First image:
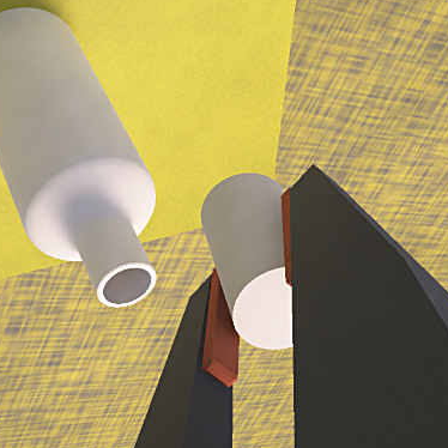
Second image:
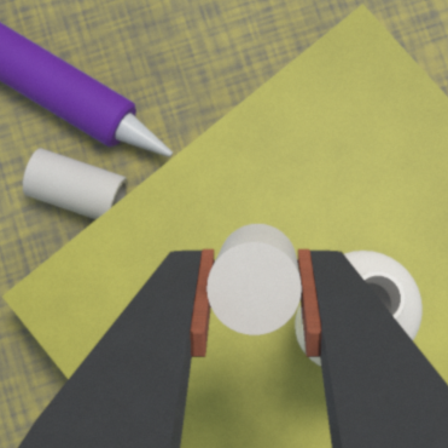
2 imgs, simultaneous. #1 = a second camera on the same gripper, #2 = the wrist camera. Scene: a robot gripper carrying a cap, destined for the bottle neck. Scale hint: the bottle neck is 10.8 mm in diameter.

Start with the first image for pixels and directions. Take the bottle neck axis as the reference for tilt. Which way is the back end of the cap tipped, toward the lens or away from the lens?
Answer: Toward the lens
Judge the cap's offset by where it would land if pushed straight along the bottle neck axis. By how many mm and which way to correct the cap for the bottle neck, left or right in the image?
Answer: 23.8 mm left
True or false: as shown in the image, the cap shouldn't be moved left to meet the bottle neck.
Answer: False
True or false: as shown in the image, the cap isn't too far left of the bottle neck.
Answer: True
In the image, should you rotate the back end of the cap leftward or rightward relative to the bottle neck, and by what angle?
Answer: Rightward, 7°
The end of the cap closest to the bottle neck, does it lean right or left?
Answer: It leans right.
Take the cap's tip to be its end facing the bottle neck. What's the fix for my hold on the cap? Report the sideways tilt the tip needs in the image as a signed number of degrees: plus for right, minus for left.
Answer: -7°
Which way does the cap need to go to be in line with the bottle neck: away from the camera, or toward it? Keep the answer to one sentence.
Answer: It needs to go away from the camera.
